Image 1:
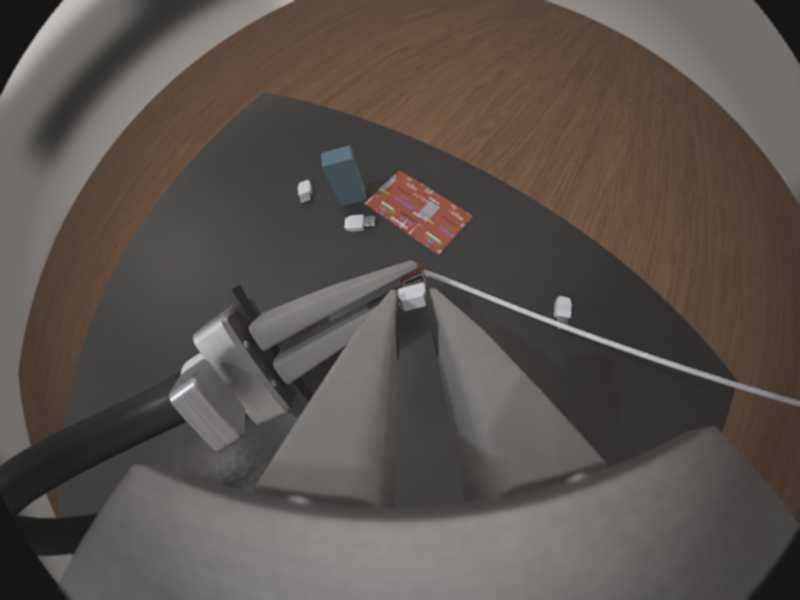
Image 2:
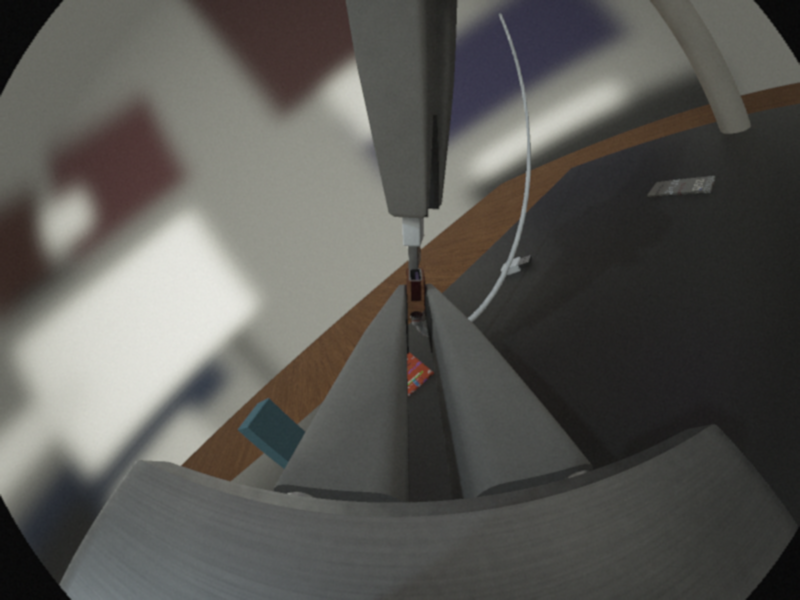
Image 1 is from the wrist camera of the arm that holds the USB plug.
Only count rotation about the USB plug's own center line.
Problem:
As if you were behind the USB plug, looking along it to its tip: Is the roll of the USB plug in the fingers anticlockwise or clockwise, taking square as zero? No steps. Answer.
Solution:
Anticlockwise
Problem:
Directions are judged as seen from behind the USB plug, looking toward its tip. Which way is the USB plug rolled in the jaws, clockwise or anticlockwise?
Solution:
Anticlockwise
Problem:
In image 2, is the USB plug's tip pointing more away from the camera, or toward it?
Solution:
Away
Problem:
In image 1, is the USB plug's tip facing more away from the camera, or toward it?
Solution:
Away
